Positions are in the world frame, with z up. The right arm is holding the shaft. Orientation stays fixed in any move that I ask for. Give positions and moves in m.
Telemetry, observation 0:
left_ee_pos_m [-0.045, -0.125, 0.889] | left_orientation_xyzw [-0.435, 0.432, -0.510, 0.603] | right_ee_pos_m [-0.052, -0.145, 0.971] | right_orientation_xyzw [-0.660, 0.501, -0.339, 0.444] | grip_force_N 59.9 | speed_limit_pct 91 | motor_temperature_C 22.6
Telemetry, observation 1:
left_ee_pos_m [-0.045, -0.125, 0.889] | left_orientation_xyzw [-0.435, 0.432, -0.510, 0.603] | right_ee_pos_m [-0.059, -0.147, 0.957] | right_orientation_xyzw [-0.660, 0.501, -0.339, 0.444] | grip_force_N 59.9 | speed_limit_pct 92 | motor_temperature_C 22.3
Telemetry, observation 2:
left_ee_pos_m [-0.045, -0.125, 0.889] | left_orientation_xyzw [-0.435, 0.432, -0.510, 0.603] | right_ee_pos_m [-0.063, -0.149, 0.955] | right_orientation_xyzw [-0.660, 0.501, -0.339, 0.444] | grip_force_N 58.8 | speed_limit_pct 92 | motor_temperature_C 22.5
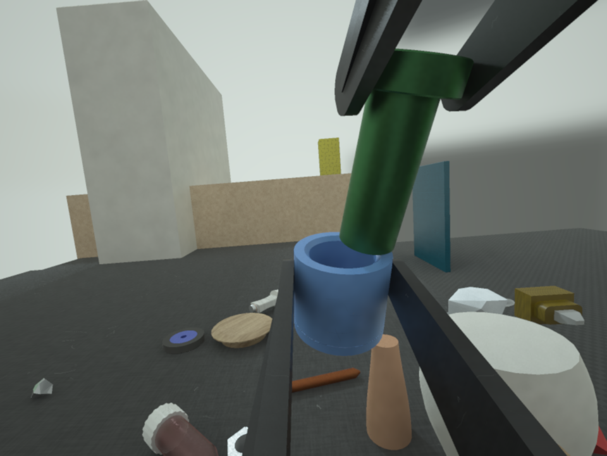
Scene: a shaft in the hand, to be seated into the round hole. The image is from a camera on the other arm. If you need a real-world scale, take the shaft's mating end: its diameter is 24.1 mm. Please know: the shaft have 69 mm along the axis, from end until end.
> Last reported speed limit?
92%
